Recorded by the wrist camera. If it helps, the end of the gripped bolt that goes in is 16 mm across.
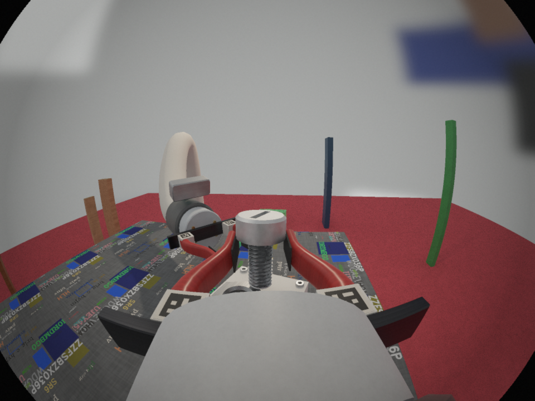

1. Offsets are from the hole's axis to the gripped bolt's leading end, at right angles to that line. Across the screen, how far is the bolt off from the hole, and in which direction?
15 mm to the right
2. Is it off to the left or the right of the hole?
right
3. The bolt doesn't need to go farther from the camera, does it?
No, it doesn't.
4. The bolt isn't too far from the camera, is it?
Yes, it is.
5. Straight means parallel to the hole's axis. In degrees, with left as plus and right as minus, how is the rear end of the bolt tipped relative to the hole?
-3°
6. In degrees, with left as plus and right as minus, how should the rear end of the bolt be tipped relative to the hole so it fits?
+3°
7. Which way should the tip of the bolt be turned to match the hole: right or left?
Right
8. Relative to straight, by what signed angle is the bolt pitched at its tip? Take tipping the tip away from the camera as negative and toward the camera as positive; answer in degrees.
+5°
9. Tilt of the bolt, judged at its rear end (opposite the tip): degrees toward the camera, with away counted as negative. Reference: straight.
-5°
